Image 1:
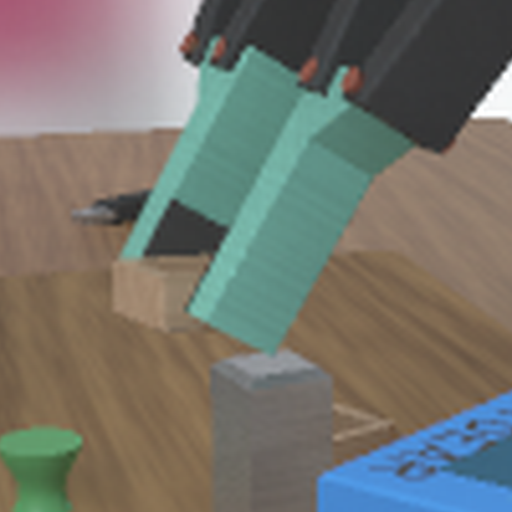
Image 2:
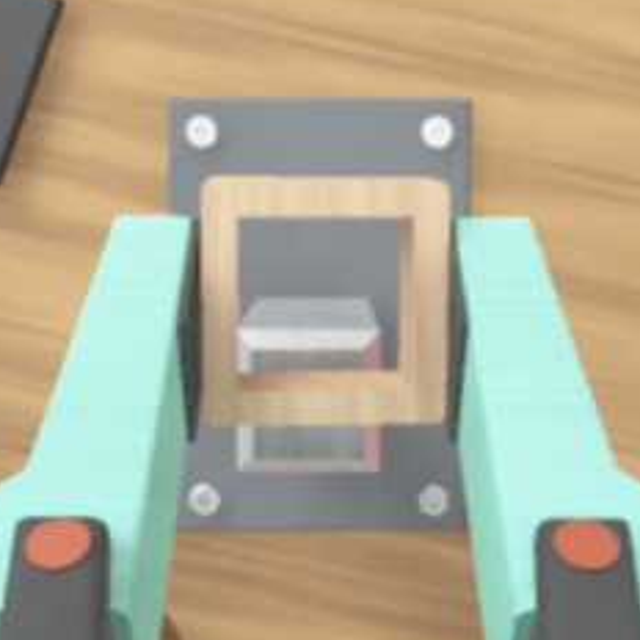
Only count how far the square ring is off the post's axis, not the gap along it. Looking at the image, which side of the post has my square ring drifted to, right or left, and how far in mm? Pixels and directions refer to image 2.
Right, 1 mm
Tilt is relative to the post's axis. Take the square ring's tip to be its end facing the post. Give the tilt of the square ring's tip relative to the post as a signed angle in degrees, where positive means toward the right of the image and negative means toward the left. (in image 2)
-4°
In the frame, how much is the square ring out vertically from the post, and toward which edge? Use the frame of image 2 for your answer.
14 mm, toward the top edge
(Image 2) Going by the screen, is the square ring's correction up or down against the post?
The correction is down on the screen.
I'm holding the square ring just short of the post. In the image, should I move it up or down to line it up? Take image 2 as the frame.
down
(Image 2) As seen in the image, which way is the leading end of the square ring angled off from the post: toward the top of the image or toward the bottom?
top
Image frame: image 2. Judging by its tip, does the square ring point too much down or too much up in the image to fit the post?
up
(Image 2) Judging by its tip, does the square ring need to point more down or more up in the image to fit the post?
down
